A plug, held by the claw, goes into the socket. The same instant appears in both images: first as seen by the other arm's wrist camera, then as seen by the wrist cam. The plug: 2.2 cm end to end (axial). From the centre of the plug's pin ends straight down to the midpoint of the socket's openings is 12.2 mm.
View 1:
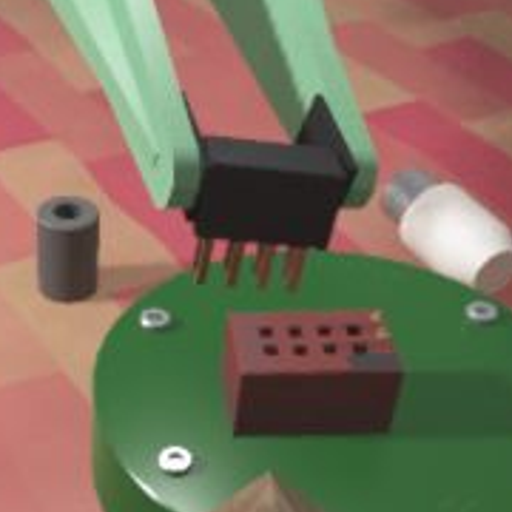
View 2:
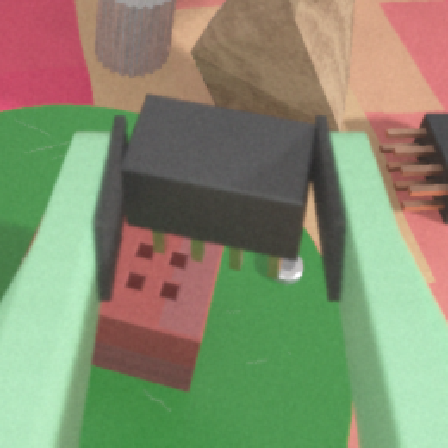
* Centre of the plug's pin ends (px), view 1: (243, 278)
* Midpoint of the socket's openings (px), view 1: (313, 339)
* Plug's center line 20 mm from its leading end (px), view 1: (270, 166)
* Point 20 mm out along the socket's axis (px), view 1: (331, 241)
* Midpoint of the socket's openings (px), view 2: (123, 259)
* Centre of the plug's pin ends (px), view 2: (221, 242)
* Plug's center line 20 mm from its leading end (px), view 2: (220, 154)
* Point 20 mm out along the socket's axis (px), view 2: (134, 172)
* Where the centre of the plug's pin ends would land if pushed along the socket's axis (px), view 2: (209, 292)
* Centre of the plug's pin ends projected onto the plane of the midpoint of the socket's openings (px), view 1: (236, 336)
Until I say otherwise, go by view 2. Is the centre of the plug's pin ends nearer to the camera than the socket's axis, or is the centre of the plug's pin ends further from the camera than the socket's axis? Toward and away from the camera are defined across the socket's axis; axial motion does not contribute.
Nearer
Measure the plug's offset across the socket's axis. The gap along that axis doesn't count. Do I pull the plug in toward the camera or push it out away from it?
Push it out away from the camera, 2.7 mm.
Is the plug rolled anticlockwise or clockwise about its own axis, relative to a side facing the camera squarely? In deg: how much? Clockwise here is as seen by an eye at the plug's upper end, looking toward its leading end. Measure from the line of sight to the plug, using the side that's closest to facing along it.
Clockwise, 14°
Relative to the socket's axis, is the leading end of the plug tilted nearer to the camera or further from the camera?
Further
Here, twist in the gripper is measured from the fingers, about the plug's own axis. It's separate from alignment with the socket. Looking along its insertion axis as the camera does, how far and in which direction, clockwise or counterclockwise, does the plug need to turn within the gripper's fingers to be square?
It needs to turn 13° counterclockwise in the fingers.
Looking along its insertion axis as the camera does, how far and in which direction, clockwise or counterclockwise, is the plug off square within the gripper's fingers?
It's 13° clockwise off square in the fingers.
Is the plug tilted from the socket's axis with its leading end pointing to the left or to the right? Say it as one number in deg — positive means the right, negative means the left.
+8
